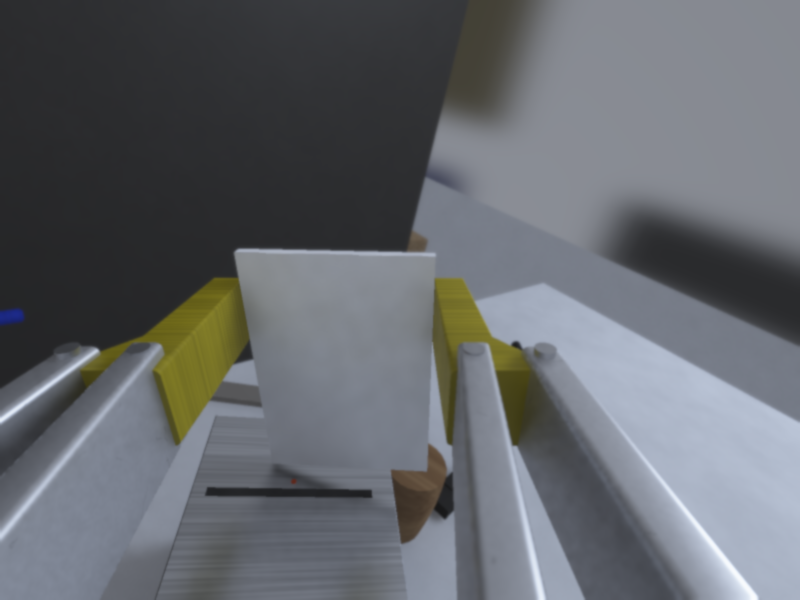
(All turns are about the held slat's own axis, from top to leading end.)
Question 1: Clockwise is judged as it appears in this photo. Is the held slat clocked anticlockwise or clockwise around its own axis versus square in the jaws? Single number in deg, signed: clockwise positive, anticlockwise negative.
4
